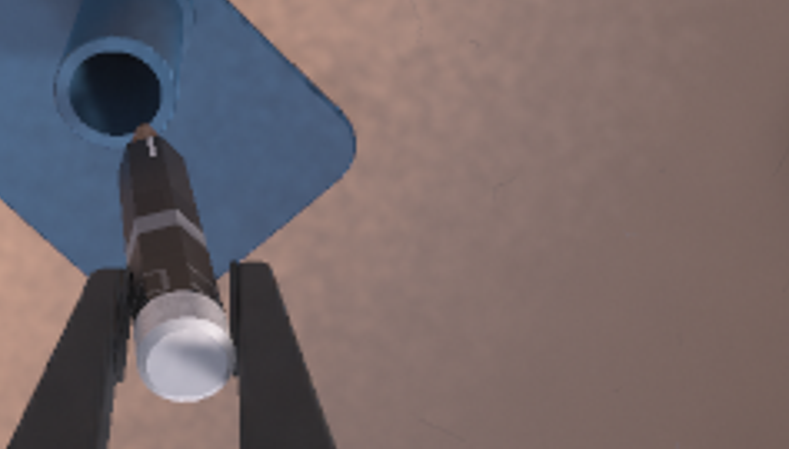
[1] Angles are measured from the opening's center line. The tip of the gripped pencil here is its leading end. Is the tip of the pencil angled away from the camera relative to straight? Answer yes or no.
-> yes

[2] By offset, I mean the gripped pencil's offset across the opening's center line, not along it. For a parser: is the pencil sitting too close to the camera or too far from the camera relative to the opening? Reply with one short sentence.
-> It is too far from the camera.

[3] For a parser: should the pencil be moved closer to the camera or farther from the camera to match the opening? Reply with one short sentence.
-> It should be moved closer to the camera.

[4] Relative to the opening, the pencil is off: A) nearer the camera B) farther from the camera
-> B

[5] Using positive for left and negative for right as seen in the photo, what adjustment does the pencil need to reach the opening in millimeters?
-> +6 mm

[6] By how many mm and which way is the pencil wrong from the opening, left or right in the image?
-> 6 mm right

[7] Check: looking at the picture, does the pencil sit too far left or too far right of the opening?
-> Too far right

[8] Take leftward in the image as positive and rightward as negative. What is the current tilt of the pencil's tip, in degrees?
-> 5.1°
